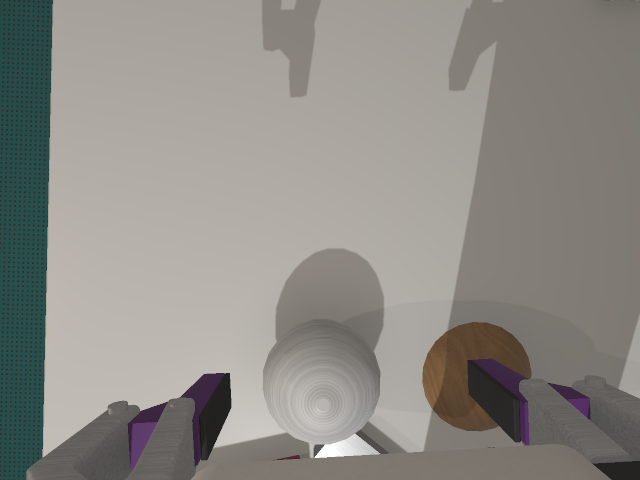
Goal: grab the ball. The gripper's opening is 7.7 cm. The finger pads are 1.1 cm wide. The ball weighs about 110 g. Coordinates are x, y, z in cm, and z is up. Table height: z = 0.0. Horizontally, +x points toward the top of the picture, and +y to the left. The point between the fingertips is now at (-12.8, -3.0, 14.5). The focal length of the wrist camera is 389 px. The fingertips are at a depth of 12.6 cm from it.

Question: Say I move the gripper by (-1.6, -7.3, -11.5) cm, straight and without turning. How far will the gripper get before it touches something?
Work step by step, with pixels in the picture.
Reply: Path of the gripper's tip: (349, 383) to (448, 336)
Height above the table: 14.5 cm to 3.0 cm
After 10.1 cm, a finger hits the ball at (348, 358).
Answer: About 10.1 cm

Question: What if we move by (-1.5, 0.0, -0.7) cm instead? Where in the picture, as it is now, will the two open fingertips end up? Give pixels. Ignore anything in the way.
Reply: (235, 426) and (458, 413)

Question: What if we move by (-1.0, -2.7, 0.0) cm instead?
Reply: (314, 421) and (547, 407)
